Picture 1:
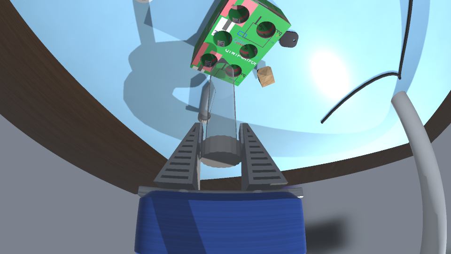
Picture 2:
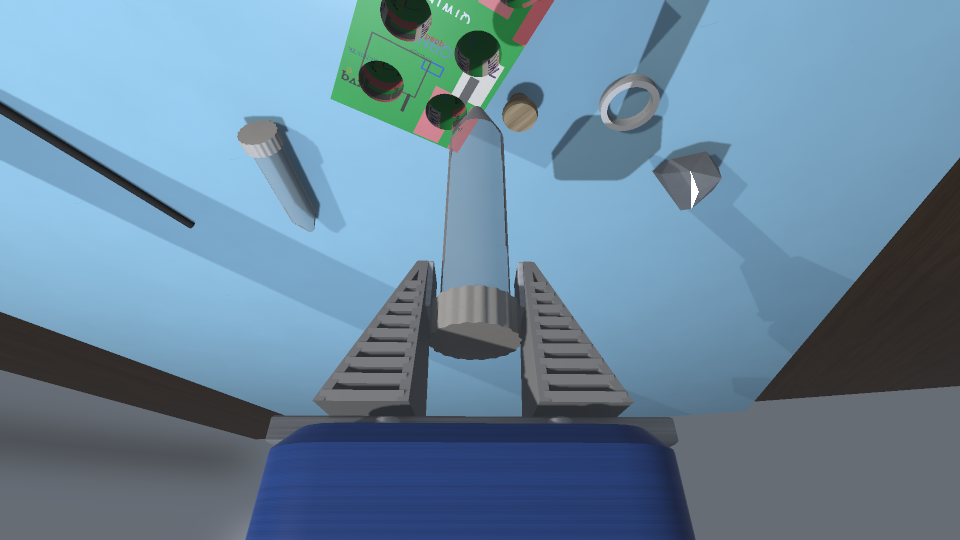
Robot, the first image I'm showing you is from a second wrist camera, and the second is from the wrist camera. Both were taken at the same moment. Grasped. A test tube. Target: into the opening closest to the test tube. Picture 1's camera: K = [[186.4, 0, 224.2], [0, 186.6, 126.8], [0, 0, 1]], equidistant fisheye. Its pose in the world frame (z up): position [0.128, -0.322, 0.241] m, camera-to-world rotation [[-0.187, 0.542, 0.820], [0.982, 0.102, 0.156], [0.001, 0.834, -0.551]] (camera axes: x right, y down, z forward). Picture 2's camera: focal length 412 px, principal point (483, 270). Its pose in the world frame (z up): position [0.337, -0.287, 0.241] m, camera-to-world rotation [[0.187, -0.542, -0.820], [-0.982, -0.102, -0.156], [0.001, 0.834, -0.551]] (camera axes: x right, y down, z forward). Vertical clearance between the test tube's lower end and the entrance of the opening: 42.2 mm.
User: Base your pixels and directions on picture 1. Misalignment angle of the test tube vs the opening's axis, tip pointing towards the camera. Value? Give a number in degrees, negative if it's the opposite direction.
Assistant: 0

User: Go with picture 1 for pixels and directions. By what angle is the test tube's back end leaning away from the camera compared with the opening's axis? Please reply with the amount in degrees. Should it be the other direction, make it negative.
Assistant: 0

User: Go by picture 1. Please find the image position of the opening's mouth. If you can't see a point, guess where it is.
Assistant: (222, 39)

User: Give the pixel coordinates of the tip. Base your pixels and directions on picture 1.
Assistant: (222, 60)

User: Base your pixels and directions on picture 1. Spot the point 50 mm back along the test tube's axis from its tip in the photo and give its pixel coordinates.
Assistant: (221, 97)

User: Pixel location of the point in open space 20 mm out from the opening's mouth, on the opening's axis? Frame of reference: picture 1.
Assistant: (222, 48)

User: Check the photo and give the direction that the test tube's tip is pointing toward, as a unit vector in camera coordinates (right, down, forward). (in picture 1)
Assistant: [0.00, -0.83, 0.55]

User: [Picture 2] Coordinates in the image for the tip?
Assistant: (477, 111)

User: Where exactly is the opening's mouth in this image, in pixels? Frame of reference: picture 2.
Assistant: (478, 54)

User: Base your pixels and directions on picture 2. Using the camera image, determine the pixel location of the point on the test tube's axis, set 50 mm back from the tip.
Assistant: (476, 201)

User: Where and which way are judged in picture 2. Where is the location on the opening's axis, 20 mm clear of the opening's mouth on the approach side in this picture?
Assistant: (477, 79)

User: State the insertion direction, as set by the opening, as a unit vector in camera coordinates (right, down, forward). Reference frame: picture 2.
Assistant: [0.00, -0.83, 0.55]

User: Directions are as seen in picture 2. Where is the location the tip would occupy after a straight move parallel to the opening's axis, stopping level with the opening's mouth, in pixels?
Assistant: (477, 55)

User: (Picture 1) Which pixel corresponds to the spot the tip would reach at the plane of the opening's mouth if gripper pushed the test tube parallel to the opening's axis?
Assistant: (222, 38)

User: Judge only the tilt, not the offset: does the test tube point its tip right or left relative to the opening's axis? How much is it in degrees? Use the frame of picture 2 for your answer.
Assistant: 0°
